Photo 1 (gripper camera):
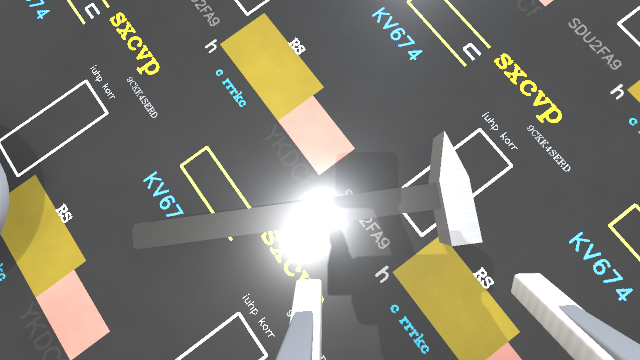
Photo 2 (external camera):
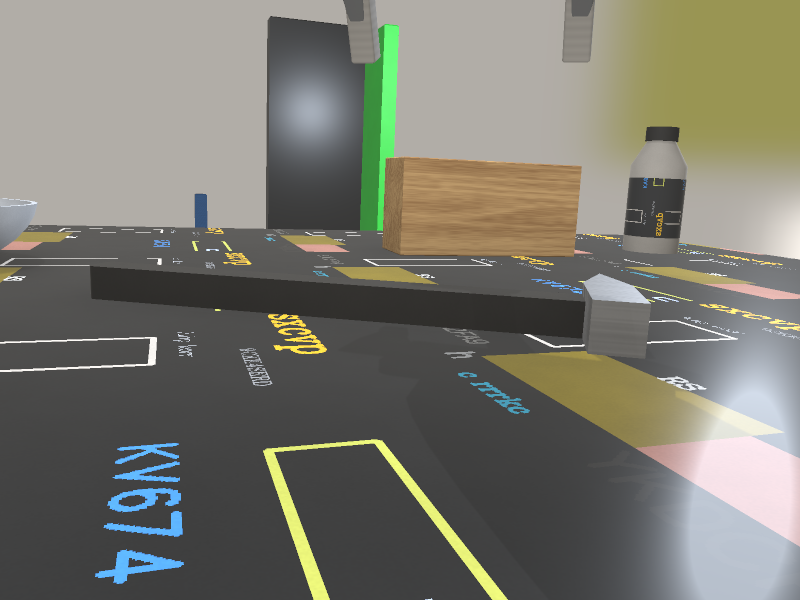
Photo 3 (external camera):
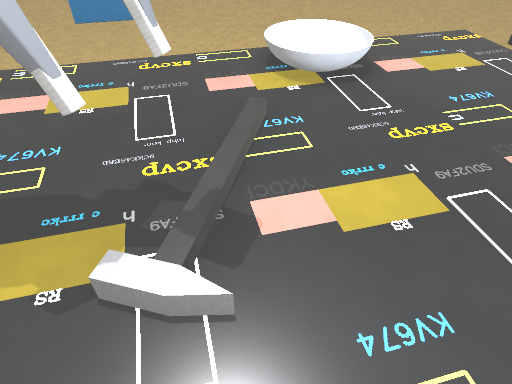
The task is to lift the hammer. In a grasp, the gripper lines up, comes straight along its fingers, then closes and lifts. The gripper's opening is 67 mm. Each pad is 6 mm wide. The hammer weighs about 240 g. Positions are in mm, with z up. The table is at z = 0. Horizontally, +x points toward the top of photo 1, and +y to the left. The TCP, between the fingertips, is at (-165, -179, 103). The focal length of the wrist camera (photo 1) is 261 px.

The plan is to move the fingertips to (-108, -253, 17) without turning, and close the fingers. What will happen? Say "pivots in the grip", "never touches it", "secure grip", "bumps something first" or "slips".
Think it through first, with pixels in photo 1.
Open fingertips: (431, 169) and (528, 165)
Their height above the table: 17 mm
Way in: clear.
The fingers overlap it by 5 mm from their tips.
Width at the pads: 16 mm
Once gripped, the pads press on it about 20° from head-on.
Weight: about 240 g
Center of mass: (424, 200)
The pads can hold that.
Answer: secure grip

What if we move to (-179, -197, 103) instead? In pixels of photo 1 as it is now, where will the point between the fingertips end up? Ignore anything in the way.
(470, 329)

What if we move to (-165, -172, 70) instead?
(378, 266)

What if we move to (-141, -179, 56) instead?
(385, 215)

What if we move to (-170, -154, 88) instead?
(345, 288)
